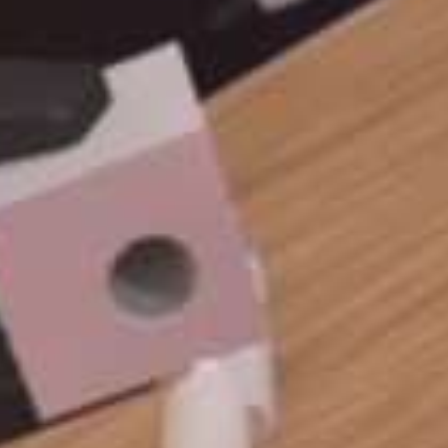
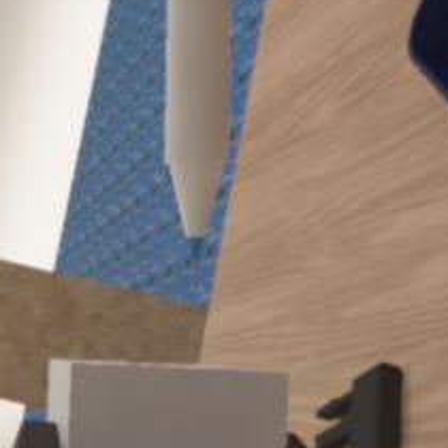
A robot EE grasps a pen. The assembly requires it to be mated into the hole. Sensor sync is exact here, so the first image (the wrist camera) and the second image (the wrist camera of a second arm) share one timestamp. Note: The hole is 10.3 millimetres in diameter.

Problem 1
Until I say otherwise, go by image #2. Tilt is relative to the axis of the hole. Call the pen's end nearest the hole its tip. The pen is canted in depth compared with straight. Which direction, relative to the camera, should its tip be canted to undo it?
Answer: Toward the camera

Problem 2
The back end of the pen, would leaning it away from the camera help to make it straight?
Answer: Yes

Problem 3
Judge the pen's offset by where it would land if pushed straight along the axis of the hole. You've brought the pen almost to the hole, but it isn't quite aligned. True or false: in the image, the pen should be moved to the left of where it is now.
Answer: True

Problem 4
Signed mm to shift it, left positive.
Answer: 3.6 mm

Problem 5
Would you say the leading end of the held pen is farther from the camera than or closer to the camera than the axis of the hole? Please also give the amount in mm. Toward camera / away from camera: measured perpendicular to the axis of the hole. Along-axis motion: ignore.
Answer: 4.2 mm farther
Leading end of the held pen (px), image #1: (206, 355)
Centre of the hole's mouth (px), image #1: (153, 280)
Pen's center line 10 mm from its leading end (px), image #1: (206, 393)
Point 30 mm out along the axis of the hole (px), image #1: (178, 388)
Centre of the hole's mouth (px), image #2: (165, 364)
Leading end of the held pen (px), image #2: (194, 261)
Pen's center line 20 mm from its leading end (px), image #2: (197, 122)
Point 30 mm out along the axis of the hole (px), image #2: (173, 156)
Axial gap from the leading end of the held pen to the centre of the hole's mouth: 15.3 mm
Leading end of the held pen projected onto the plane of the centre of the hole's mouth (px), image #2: (190, 365)
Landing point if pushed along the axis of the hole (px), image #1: (192, 302)
